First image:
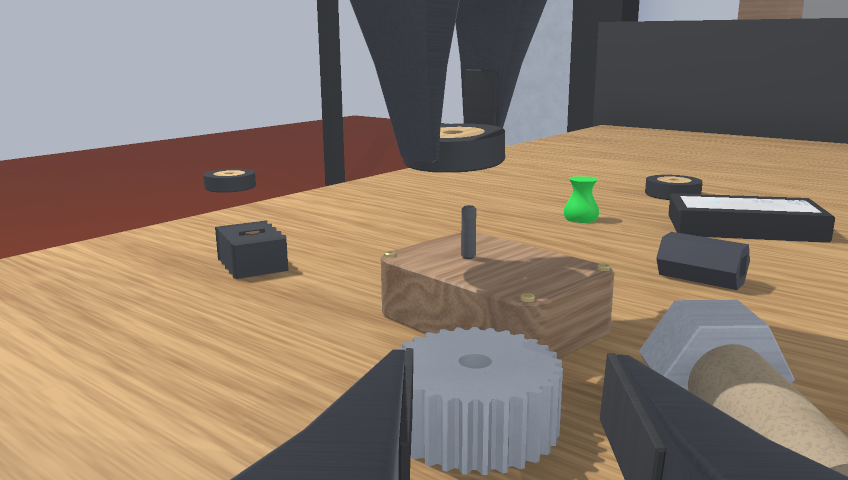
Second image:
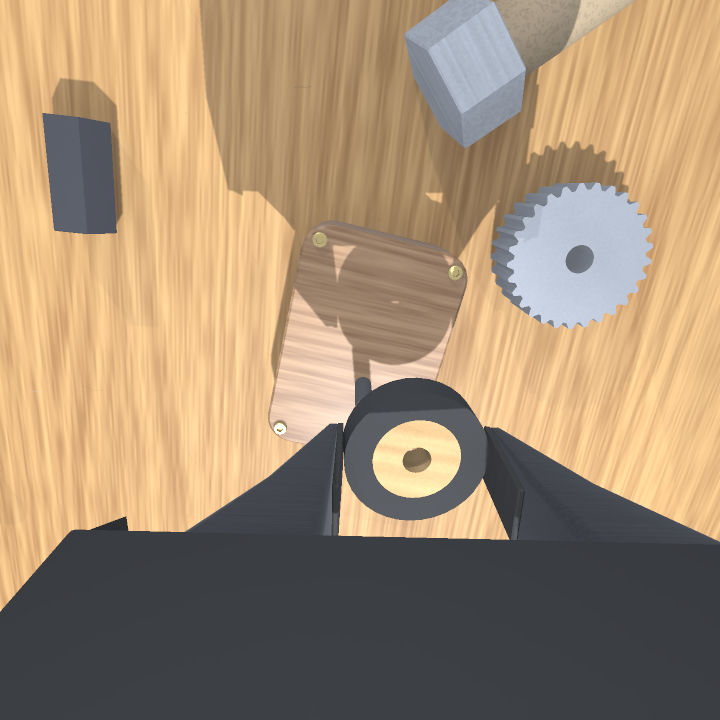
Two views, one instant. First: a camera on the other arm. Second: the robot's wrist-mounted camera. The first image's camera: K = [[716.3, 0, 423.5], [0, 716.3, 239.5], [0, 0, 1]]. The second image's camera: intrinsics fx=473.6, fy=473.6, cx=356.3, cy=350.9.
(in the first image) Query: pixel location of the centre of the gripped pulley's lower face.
[453, 161]
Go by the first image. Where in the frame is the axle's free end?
[468, 206]
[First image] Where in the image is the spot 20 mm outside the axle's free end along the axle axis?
[469, 154]
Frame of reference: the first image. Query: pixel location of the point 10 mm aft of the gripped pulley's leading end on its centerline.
[453, 134]
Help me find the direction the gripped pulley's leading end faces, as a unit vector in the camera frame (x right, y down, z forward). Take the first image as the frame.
[0.04, 0.95, 0.32]
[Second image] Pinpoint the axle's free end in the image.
[364, 409]
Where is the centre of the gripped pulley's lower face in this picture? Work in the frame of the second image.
[409, 438]
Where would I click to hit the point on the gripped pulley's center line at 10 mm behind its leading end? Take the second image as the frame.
[416, 458]
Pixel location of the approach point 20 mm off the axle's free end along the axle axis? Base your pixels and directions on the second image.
[366, 441]
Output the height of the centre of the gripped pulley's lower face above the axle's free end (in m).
0.0192
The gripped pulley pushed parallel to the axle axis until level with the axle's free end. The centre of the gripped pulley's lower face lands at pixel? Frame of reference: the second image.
[402, 408]
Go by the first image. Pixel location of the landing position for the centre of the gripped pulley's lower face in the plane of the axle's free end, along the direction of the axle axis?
[453, 212]
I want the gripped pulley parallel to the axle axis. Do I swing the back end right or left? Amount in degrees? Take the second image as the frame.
3 deg left
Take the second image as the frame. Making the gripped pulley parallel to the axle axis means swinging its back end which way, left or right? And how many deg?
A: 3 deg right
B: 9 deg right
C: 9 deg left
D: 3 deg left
D
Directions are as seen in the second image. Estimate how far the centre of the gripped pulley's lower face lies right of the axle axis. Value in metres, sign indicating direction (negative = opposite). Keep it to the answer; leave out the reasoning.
0.0119
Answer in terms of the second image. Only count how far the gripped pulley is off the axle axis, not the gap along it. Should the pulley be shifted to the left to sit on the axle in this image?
Yes
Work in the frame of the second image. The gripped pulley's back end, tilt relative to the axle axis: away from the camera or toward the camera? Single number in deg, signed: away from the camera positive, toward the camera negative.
1
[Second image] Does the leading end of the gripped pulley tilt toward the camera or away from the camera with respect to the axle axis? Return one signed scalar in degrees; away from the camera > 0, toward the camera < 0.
-1
